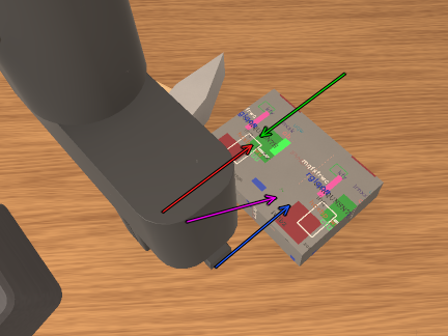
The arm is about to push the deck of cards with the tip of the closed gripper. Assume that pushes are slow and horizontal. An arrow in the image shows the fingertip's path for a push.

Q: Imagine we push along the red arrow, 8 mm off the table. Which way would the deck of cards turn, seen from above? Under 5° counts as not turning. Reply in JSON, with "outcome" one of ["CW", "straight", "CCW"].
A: {"outcome": "CW"}
